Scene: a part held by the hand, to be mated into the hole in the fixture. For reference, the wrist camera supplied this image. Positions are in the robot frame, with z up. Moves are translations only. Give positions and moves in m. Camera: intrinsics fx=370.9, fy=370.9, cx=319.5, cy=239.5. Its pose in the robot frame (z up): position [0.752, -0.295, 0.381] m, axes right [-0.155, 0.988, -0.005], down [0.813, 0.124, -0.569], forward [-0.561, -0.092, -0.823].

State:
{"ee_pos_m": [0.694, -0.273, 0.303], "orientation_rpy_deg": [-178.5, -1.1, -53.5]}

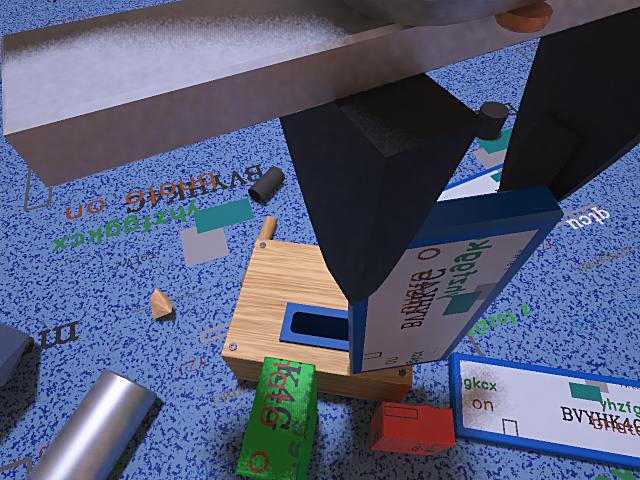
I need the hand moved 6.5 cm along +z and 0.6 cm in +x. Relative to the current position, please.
[0.006, 0.000, 0.065]
